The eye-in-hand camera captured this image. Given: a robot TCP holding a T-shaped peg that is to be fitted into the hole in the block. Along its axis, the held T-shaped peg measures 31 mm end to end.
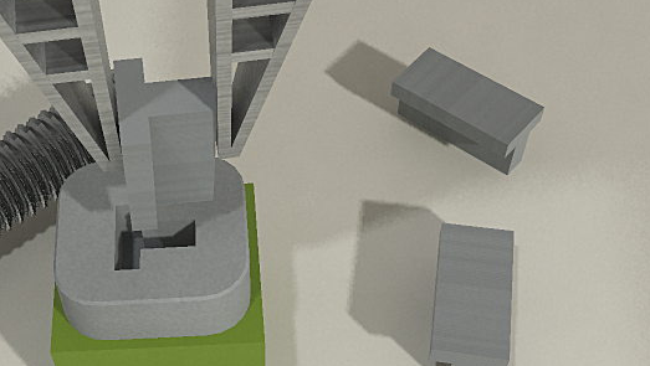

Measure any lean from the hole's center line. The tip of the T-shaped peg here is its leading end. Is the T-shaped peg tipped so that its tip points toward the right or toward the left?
Its tip points toward the left.
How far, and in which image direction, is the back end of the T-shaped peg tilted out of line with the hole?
1.8° to the right
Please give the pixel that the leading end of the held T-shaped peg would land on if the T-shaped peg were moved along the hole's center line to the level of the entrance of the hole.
(174, 225)
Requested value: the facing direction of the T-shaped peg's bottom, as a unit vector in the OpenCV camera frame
[0.03, 0.36, 0.93]
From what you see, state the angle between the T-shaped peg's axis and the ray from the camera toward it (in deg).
25.7
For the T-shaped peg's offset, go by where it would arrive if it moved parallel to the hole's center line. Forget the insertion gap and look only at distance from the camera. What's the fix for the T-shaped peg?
Move it toward the camera.
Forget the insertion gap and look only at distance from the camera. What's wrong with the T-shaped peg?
Too far from the camera.
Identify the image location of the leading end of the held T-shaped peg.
(170, 189)
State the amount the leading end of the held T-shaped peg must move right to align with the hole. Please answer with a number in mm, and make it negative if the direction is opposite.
-3.8
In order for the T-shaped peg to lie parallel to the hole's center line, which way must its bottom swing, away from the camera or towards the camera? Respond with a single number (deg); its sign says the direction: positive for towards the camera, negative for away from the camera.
13.6
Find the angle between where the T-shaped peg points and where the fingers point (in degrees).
5.7
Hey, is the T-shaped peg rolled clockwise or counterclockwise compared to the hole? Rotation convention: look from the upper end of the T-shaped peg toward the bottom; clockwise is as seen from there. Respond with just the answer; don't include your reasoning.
Counterclockwise
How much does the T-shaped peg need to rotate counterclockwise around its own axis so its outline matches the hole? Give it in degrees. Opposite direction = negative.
-4.4
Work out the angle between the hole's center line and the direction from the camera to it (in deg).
36.8
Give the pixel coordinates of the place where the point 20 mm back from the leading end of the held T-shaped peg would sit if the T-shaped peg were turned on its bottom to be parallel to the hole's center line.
(160, 111)
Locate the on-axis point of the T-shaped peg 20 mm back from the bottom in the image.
(167, 134)
